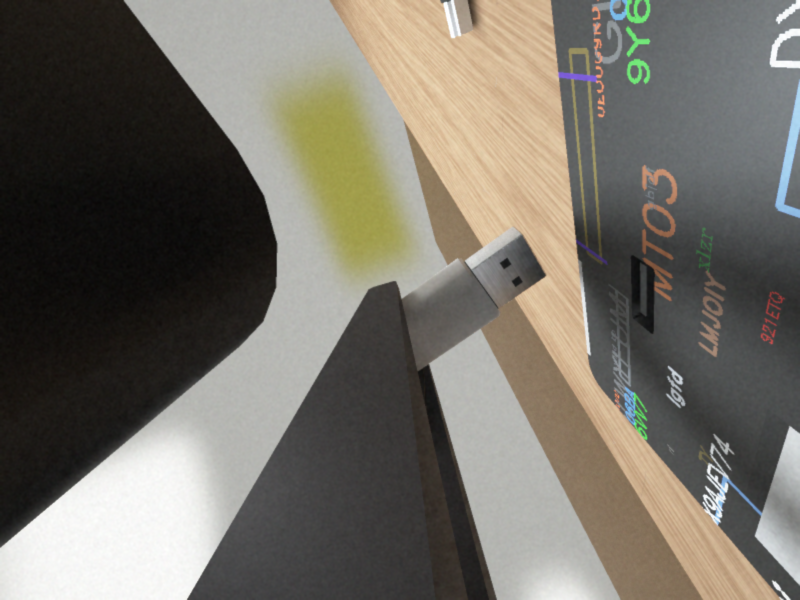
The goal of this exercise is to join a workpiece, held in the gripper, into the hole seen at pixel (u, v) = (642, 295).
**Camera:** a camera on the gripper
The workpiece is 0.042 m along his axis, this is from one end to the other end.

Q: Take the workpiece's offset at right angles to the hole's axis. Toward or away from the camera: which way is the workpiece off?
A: Away from the camera
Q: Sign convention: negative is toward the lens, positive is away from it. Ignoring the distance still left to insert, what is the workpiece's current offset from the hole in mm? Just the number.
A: 19.5
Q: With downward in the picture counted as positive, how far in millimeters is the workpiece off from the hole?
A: -14.1 mm
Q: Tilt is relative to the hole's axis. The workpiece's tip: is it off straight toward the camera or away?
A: Toward, by 10°.
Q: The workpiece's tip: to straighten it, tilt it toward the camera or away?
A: Away, by 10°.
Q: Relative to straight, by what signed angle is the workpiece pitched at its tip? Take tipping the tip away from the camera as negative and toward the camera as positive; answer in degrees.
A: +10°
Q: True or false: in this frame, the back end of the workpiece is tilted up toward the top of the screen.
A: False
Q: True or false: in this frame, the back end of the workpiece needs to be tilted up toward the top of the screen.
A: True
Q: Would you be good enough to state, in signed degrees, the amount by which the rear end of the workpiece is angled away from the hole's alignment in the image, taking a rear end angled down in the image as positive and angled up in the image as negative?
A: +13°
